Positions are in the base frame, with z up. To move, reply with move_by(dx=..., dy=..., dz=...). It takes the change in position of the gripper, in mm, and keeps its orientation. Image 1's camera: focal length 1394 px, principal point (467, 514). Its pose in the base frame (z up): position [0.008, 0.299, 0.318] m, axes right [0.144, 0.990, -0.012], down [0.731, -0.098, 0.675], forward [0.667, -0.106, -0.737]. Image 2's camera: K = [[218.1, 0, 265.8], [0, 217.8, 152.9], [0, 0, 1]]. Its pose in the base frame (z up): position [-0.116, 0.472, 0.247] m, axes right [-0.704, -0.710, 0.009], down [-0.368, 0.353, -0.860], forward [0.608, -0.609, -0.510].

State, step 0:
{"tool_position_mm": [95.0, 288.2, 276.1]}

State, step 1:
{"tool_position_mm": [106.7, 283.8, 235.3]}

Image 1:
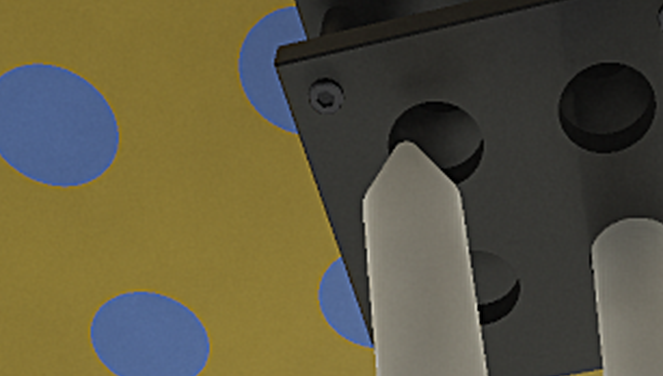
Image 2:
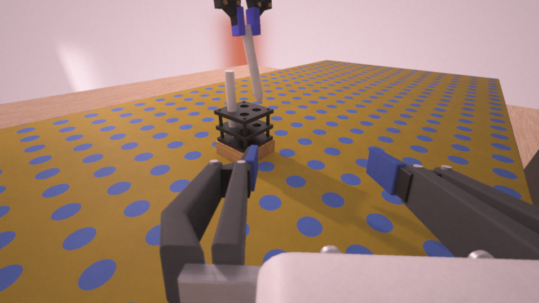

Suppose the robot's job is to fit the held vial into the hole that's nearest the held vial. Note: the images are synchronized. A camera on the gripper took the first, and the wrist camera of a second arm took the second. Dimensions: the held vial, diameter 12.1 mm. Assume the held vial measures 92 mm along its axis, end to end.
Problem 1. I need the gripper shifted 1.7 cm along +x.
move_by(dx=17.0, dy=0.0, dz=0.0)
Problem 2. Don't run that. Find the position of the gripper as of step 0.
[95.0, 288.2, 276.1]
